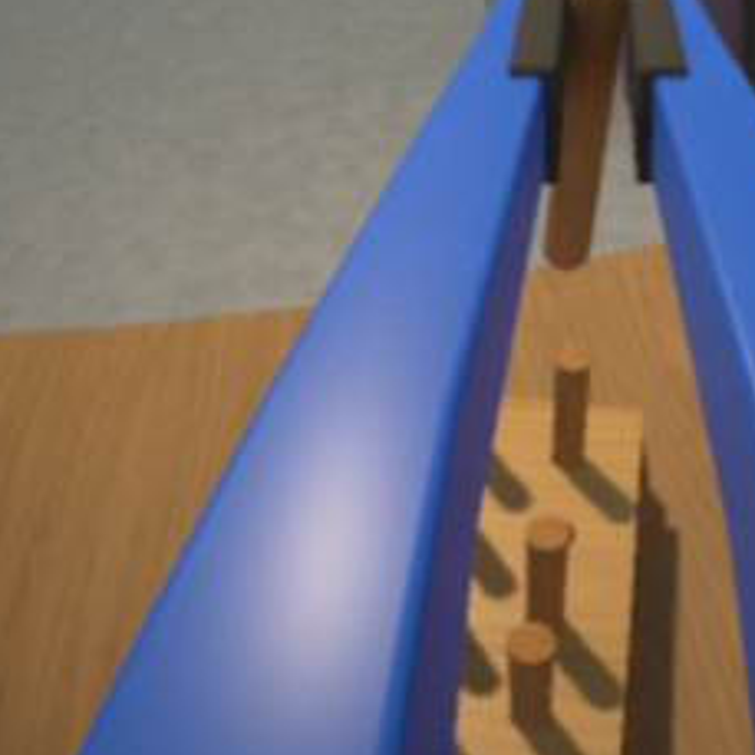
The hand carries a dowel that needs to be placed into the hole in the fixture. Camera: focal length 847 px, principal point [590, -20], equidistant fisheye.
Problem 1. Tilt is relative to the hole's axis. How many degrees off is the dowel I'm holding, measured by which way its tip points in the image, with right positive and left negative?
-4°
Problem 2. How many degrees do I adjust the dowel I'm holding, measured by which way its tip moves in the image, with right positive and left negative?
4°
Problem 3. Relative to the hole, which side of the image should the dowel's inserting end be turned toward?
Right
